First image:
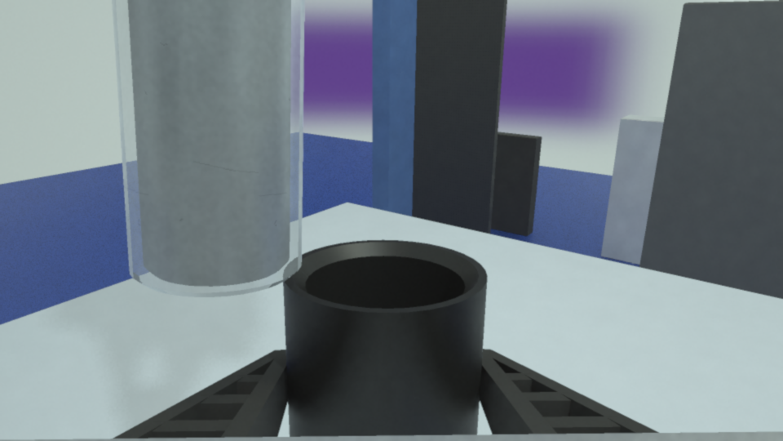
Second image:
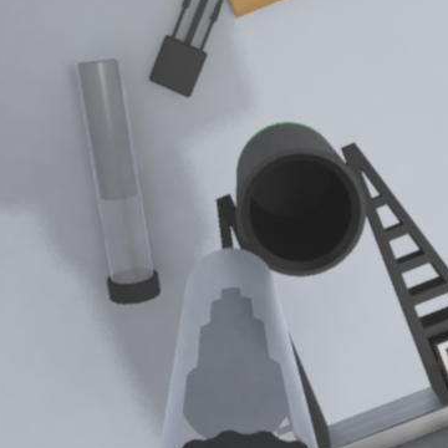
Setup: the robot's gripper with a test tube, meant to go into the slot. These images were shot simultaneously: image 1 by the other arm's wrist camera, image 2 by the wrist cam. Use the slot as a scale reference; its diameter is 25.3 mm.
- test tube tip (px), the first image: (219, 270)
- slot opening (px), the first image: (385, 269)
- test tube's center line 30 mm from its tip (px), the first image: (213, 38)
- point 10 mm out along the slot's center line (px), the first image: (386, 208)
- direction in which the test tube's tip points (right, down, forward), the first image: [-0.05, 0.97, 0.23]
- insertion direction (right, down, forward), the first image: [-0.01, 0.96, 0.26]
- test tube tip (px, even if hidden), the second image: (231, 291)
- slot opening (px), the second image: (301, 213)
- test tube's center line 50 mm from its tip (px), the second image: (234, 359)
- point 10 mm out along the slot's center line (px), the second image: (304, 222)
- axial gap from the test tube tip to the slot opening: 0.4 cm
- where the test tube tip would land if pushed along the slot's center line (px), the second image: (231, 286)
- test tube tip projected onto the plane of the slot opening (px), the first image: (221, 296)
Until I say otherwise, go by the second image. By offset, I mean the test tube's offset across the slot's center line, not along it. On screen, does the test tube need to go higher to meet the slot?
Yes
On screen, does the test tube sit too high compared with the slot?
No
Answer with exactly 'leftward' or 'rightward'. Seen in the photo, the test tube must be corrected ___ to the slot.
rightward
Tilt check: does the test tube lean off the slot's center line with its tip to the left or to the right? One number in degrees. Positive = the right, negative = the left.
-1
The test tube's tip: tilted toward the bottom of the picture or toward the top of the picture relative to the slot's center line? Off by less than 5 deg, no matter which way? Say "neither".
neither
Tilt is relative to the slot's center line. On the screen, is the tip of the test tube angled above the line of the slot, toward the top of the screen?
No
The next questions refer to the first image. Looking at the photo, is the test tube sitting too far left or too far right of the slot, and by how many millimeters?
Too far left, 24 mm
